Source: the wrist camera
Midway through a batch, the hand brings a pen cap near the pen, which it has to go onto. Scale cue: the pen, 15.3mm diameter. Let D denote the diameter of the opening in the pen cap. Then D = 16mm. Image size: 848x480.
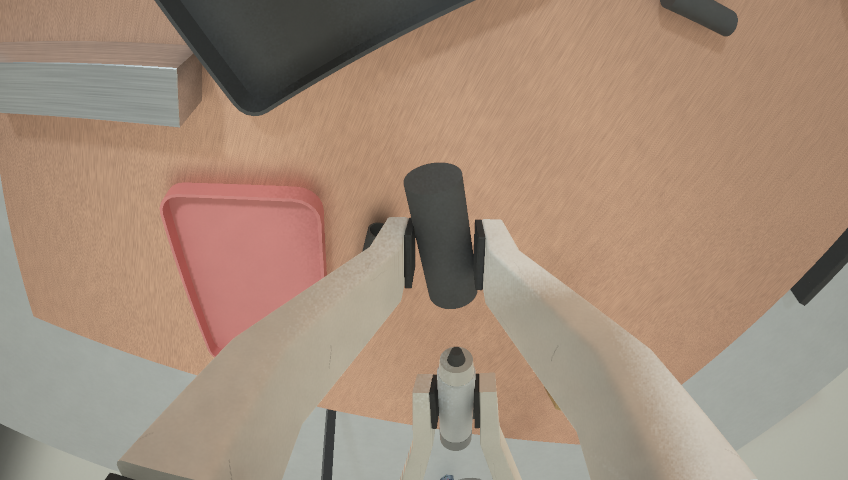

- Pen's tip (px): (456, 351)
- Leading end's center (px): (453, 291)
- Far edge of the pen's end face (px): (456, 346)
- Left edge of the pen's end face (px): (450, 351)
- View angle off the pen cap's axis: 44.9°
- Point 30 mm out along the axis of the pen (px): (456, 301)
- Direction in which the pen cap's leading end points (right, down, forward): [0.16, 0.78, 0.61]
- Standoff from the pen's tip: 23.6 mm
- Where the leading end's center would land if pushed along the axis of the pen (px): (453, 330)

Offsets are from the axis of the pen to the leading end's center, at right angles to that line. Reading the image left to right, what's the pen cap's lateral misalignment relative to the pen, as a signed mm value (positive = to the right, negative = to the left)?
-1.2 mm

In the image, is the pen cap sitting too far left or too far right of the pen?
Left

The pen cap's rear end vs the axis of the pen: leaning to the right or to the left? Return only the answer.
Left

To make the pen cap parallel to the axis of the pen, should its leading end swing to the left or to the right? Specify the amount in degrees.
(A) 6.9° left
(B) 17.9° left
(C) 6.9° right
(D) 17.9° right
A

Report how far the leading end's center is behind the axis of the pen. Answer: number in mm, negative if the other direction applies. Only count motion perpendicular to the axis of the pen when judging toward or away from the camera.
11.1

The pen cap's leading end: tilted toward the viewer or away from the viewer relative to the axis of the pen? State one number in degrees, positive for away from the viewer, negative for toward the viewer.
-0.7
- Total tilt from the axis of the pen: 6.9°
